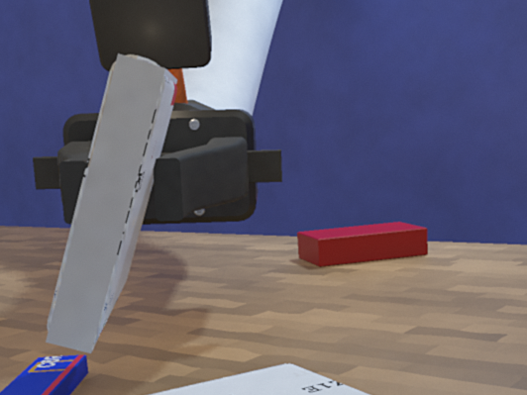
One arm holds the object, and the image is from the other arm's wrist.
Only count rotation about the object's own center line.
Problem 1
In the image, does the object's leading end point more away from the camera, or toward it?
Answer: Toward
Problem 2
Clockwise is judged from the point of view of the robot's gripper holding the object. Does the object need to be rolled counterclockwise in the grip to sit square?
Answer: No
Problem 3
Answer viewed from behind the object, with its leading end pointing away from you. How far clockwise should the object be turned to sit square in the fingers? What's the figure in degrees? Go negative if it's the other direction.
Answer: 18.5
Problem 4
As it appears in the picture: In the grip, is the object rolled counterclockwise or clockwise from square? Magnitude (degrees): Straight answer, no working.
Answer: 18.5 deg clockwise
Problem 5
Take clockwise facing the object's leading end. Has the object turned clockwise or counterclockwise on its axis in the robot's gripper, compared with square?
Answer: Clockwise
